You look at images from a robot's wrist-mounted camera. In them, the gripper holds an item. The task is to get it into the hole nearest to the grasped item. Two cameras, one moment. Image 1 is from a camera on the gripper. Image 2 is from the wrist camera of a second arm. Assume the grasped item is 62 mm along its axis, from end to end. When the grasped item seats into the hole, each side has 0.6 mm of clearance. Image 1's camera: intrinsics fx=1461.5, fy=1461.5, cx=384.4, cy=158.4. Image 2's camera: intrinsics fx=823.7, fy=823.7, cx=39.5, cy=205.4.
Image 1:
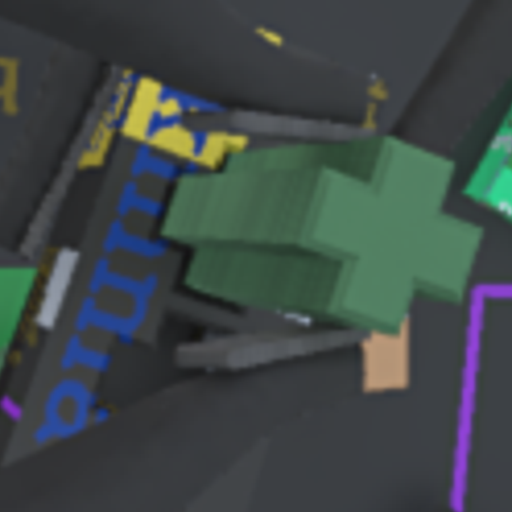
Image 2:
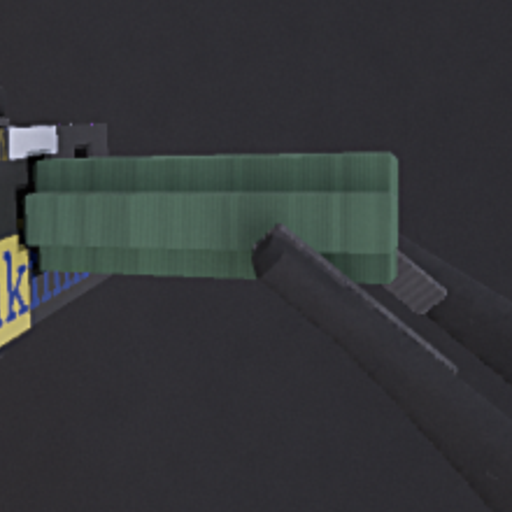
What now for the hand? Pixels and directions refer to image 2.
It's lined up and straight, so guide it straight in.
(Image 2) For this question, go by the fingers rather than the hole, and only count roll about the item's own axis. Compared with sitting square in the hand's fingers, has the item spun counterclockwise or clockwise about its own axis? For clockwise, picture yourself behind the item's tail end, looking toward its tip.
clockwise
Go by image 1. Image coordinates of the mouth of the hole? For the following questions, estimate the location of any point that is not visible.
(234, 229)
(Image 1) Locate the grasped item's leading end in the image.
(232, 228)
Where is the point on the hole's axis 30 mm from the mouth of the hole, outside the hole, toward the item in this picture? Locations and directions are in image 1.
(300, 234)
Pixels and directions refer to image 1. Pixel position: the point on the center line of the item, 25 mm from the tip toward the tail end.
(287, 231)
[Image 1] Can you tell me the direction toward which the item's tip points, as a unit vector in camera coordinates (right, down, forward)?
[-0.38, 0.03, 0.92]
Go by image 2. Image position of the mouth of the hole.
(41, 211)
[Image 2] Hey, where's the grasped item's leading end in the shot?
(42, 213)
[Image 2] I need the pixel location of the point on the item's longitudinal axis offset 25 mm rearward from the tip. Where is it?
(172, 214)
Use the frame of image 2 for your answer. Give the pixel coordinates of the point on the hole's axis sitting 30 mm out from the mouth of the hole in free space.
(199, 212)
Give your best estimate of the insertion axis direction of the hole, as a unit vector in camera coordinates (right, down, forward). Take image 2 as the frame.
[-0.93, 0.00, 0.38]
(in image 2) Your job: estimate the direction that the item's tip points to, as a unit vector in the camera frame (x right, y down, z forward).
[-0.92, -0.01, 0.38]
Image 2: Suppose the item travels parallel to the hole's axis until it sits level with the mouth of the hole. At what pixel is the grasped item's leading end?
(41, 213)
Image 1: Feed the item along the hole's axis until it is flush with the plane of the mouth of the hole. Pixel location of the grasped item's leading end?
(232, 228)
